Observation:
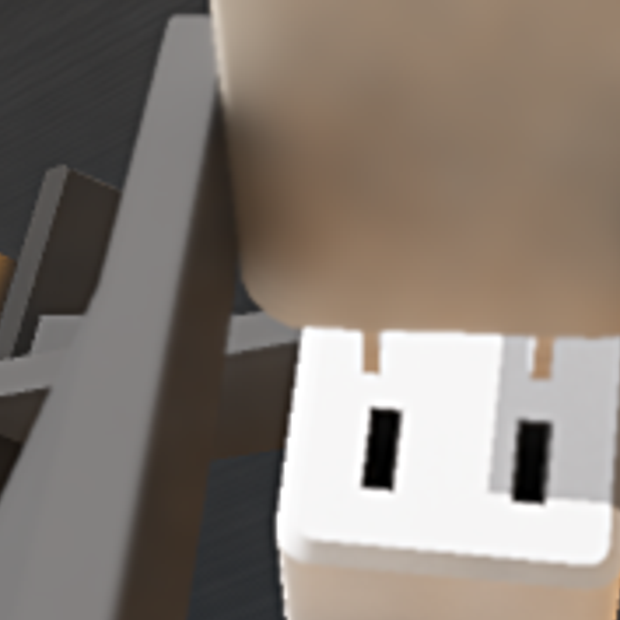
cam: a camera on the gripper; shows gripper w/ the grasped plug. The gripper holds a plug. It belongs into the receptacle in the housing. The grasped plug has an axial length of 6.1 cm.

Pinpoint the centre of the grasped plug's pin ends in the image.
[457, 342]

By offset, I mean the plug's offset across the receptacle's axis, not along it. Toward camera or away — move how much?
3.0 mm away from the camera.

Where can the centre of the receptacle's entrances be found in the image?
[456, 455]

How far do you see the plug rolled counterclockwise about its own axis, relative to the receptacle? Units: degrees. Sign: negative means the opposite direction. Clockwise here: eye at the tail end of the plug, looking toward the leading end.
+4

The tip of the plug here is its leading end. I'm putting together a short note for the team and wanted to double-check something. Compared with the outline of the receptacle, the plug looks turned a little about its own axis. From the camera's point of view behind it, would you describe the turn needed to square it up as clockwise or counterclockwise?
Clockwise

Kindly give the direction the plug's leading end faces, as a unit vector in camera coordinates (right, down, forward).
[-0.02, 0.53, 0.85]

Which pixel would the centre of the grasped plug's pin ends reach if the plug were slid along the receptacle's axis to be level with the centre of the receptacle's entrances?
[452, 487]

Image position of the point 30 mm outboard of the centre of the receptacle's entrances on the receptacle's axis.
[462, 285]
